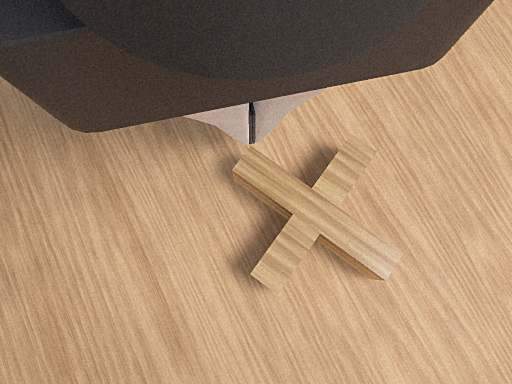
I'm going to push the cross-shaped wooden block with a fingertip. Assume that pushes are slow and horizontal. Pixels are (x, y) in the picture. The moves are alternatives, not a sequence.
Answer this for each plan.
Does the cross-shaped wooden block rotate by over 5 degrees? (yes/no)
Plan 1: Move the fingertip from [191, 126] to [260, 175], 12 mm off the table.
no
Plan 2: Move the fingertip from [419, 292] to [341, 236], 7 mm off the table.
no
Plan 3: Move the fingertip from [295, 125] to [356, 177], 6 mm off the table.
yes
